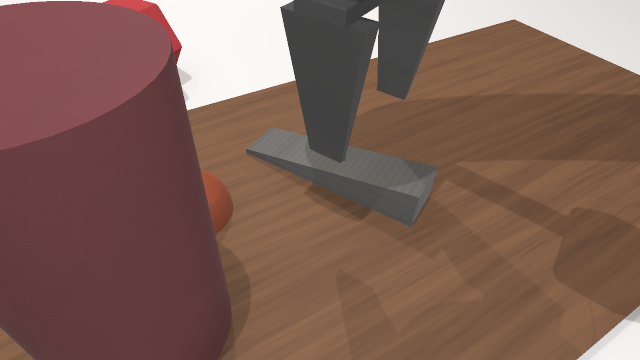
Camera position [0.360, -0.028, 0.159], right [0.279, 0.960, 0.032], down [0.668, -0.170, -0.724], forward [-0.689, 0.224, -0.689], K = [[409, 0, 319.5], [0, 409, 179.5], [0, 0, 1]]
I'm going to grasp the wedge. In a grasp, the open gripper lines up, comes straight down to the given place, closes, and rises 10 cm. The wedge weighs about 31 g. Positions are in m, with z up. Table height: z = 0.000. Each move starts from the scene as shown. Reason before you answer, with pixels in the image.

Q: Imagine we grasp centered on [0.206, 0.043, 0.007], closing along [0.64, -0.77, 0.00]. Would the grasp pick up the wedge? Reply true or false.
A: Open fingertips: [326, 203] and [381, 142]
Their height above the table: 0.007 m
Way in: clear.
The fingers overlap it by 0.009 m from their tips.
Width at the pads: 0.025 m
Once gripped, the pads press on it head-on.
Weight: about 31 g
Center of mass: [355, 172], 0.000 m horizontally from the middle of where it's gripped
The pads can hold that.
Answer: true

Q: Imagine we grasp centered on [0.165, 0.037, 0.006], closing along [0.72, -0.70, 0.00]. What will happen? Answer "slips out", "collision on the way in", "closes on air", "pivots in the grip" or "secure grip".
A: Open fingertips: [300, 158] and [345, 107]
Their height above the table: 0.006 m
Way in: a finger hits the wedge at [312, 159].
Answer: collision on the way in

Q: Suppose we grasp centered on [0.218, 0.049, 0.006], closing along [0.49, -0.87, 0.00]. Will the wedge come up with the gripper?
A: Open fingertips: [337, 214] and [408, 159]
Their height above the table: 0.006 m
Way in: clear.
The fingers overlap it by 0.013 m from their tips.
Width at the pads: 0.029 m
Once gripped, the pads press on it head-on.
Weight: about 31 g
Center of mass: [355, 172], 0.014 m horizontally from the middle of where it's gripped
The pads can hold that.
Answer: Yes.
